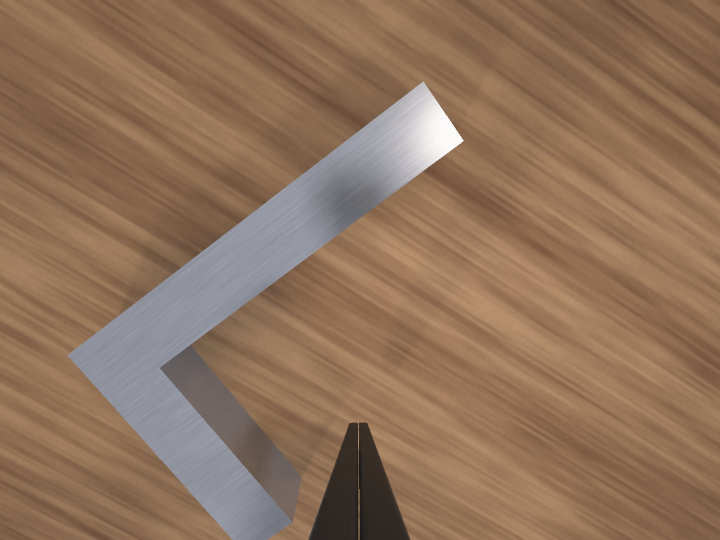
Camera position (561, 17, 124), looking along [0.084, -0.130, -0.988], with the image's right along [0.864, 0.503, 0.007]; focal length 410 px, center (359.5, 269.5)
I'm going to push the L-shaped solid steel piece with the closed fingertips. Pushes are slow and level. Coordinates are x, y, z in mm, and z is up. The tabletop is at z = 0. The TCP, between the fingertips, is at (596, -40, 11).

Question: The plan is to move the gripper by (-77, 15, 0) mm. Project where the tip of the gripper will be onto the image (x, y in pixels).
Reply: (148, 260)

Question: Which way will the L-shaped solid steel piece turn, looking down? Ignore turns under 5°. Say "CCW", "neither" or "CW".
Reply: CW

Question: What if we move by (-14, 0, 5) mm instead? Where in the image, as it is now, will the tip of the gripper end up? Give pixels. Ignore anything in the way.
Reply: (315, 419)
